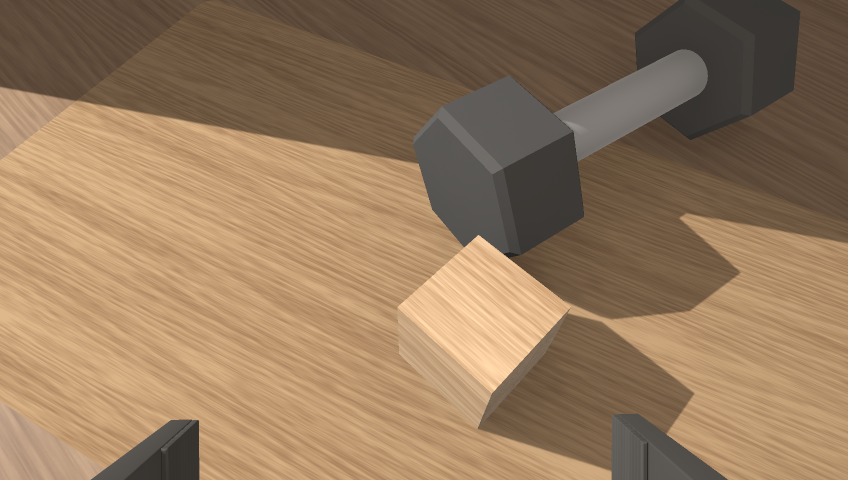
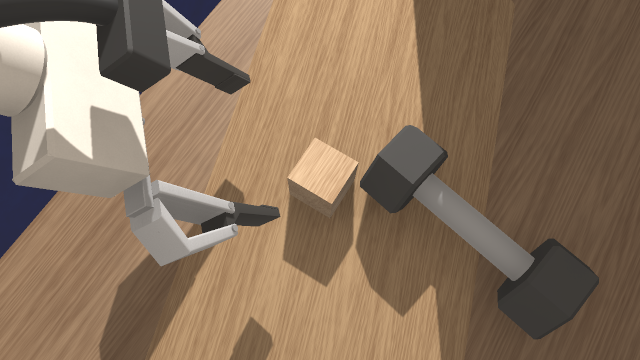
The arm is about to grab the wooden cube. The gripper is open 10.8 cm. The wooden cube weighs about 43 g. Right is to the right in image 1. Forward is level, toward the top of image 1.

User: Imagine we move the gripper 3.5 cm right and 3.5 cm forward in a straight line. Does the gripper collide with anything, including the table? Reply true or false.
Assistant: false
